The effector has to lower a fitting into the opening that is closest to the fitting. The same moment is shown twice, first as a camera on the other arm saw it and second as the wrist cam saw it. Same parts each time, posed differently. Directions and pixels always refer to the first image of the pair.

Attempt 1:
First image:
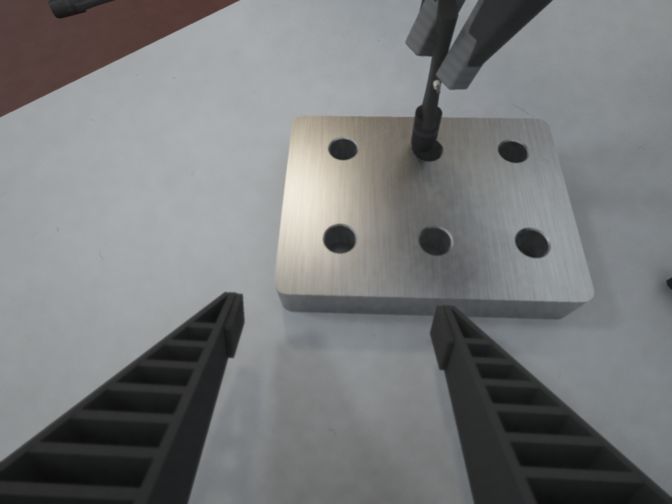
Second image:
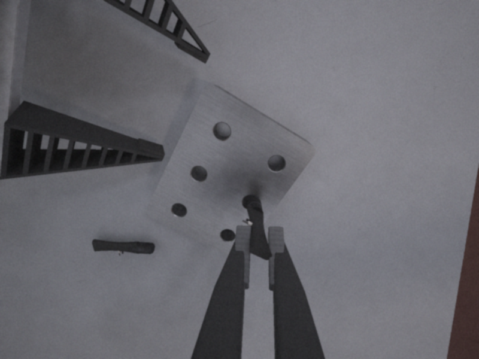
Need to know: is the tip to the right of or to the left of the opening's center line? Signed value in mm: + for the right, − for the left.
-2.3

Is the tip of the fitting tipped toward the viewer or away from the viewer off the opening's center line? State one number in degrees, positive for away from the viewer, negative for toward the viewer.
-3

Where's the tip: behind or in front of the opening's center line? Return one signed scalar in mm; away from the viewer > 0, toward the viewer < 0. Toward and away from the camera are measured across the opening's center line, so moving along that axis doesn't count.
1.4
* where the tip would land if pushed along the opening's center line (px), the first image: (422, 145)

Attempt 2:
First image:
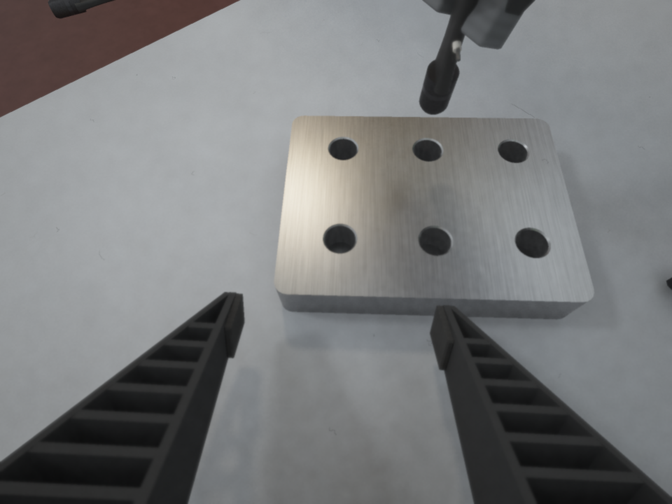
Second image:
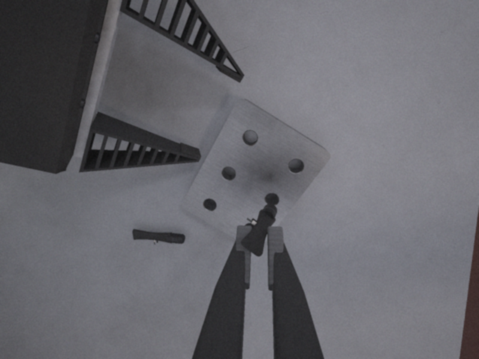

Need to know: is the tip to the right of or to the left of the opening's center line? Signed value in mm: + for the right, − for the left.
-2.3

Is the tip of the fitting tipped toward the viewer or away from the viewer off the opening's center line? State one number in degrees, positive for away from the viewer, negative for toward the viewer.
11

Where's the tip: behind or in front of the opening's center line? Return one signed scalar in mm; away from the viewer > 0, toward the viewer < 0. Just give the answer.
-3.4
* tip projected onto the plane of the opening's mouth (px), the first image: (420, 154)

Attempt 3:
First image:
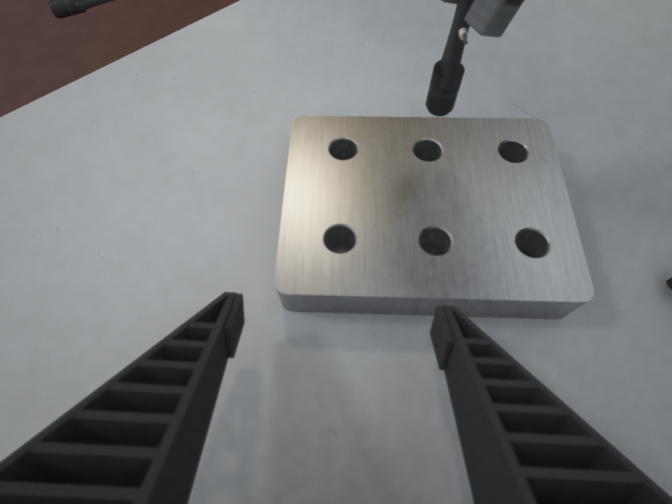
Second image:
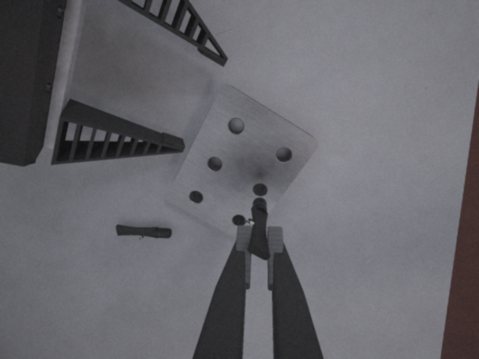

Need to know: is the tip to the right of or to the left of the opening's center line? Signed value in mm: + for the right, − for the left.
0.0

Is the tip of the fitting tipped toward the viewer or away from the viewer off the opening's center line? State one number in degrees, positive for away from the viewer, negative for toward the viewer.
0

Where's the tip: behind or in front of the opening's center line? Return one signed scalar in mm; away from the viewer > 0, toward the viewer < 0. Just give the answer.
0.0
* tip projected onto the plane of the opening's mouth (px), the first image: (427, 149)

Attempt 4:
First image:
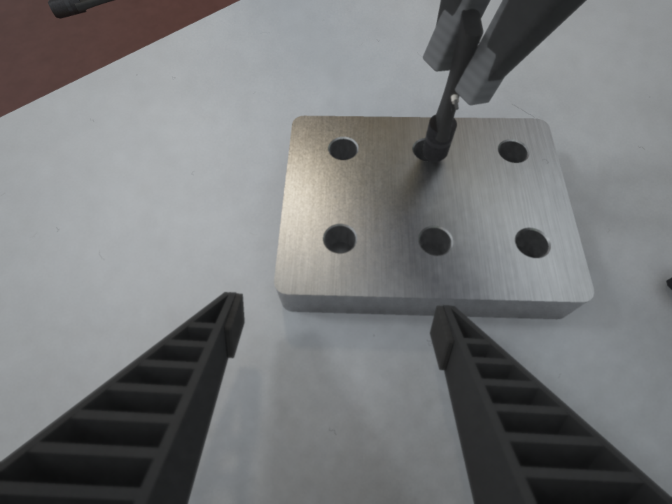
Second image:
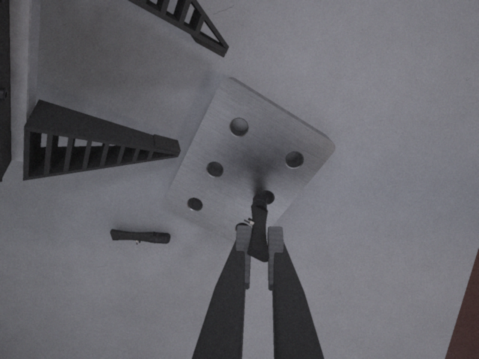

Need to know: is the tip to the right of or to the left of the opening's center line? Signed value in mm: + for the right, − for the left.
2.8

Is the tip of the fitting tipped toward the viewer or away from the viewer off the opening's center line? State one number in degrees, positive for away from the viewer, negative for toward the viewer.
0

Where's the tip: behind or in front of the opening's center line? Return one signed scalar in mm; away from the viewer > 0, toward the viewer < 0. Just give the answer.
-3.5
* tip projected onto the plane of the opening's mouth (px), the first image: (433, 157)
